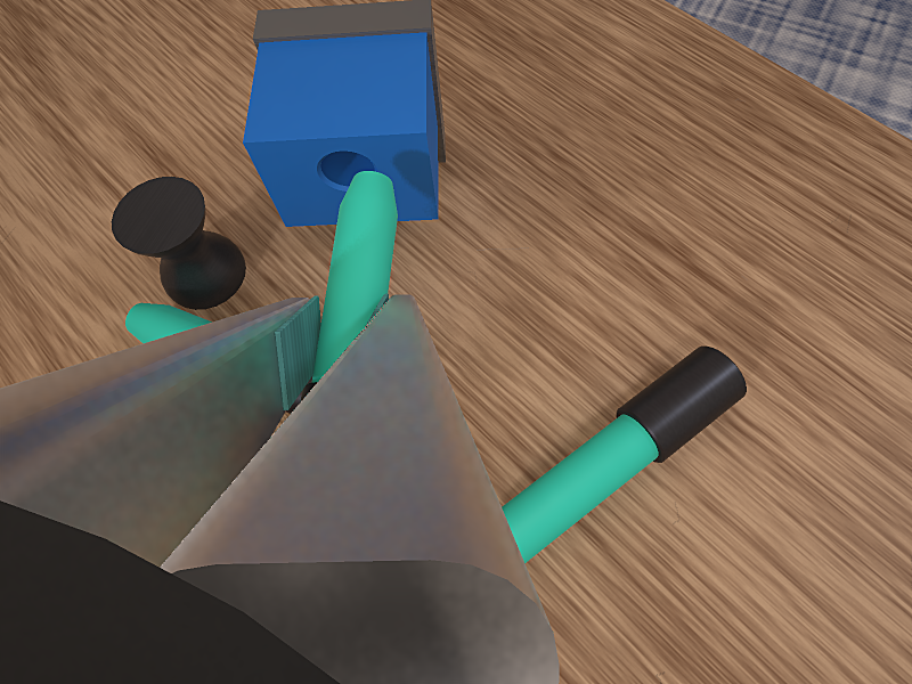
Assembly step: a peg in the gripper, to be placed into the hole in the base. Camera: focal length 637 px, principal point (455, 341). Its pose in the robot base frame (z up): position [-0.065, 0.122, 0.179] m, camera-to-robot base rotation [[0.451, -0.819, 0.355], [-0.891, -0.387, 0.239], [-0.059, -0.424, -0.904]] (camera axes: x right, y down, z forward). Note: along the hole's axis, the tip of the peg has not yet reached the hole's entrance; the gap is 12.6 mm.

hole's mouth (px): (347, 172)
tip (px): (373, 181)
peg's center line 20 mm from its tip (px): (362, 253)
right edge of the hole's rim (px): (374, 175)
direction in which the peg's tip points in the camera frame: [0.09, -0.95, 0.29]
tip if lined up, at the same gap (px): (345, 209)
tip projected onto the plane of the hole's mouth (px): (375, 143)

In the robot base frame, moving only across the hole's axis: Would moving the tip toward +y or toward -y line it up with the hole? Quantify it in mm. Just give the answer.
8.4 mm +y

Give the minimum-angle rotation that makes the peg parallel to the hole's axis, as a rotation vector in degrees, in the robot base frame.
[-4, 7, 6]

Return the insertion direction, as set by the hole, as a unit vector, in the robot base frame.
[0.88, 0.47, 0.00]

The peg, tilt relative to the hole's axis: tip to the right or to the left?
right

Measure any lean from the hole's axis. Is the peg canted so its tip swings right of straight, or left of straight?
Right

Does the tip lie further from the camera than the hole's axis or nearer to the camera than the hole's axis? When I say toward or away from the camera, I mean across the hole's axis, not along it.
nearer

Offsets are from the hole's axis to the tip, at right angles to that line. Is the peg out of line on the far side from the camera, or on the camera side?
On the camera side, 12.6 mm.

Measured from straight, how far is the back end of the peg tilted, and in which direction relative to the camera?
9°, away from the camera

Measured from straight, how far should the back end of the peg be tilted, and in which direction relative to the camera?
9°, toward the camera

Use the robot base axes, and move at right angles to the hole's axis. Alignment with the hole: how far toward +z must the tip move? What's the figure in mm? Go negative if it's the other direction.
-10.7

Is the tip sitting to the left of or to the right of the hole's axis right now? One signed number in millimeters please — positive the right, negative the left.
6.8

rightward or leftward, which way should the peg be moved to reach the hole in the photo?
leftward
